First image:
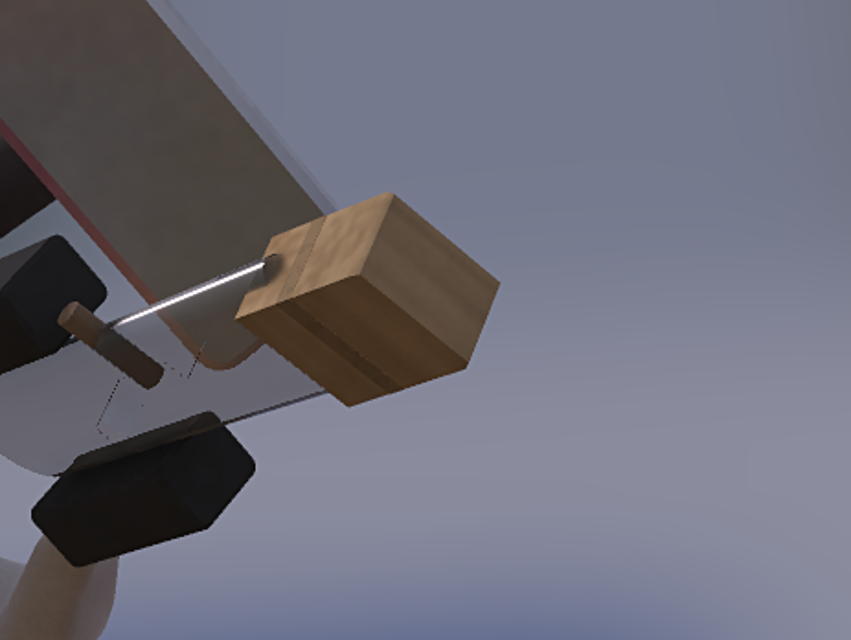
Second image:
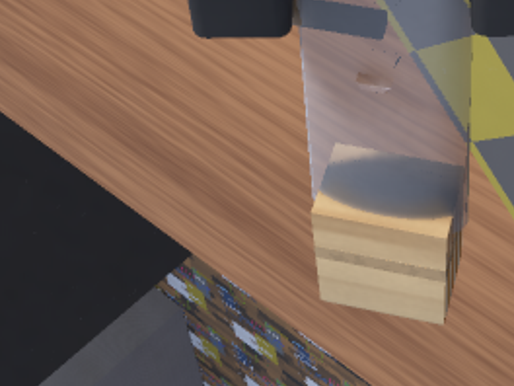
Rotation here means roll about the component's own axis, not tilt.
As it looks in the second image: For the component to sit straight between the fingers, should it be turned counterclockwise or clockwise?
Counterclockwise
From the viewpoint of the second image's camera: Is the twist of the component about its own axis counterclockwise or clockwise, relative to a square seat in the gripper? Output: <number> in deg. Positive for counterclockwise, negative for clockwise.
-15
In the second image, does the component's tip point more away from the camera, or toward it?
Away
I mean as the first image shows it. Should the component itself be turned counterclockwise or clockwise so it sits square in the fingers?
Clockwise
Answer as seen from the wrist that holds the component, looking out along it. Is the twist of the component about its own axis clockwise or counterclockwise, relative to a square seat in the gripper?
Clockwise
